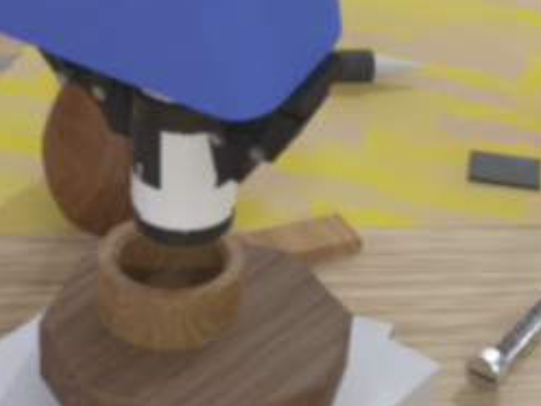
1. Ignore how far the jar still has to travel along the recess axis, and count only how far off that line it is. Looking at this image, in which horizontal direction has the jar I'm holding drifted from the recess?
To the right.
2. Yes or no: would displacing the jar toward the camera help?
Yes
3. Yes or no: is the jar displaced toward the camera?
No
